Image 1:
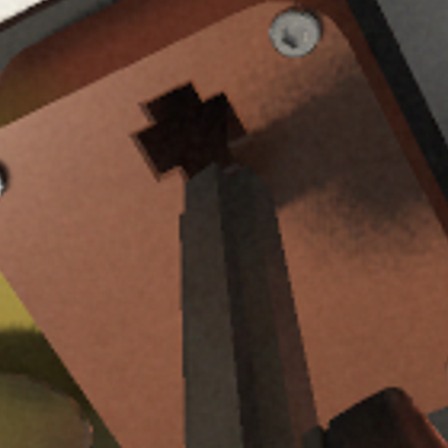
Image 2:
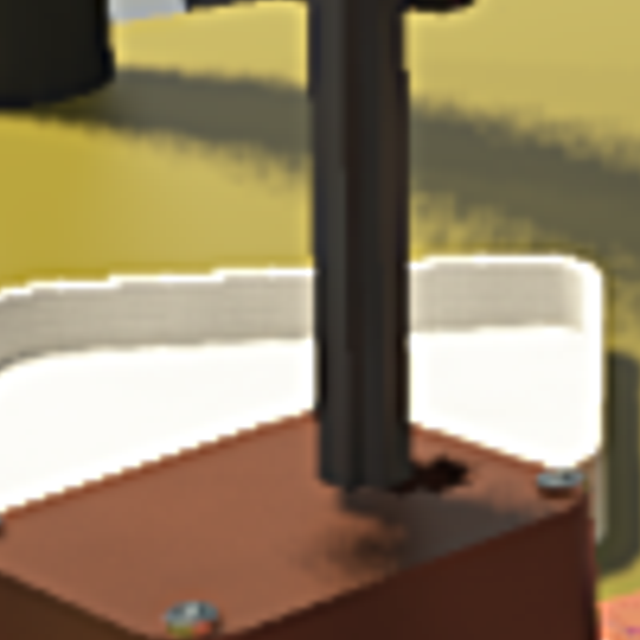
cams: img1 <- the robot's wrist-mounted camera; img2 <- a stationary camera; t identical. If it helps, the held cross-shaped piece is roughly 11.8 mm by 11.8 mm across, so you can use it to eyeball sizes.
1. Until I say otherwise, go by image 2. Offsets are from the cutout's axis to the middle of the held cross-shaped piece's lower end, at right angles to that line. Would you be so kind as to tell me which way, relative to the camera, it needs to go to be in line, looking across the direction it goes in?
Away from the camera
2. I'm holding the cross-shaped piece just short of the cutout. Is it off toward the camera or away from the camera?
It's off toward the camera.
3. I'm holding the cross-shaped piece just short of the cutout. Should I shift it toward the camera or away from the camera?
I should shift it away from the camera.
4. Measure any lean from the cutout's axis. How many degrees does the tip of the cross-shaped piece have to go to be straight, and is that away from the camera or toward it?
2.4°, toward the camera
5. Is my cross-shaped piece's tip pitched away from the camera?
Yes.
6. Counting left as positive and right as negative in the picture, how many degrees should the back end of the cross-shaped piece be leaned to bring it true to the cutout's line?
4.0°
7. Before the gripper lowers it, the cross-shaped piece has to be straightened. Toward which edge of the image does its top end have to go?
Left
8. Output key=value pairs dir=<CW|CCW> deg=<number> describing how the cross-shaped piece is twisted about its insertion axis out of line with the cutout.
dir=CCW deg=10.1
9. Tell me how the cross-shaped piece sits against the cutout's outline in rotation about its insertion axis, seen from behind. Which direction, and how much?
Counterclockwise, 10.1 degrees
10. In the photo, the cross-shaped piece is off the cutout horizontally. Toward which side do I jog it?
The right side
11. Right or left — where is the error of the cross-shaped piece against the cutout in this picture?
Left
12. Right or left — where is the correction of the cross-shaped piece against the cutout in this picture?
Right
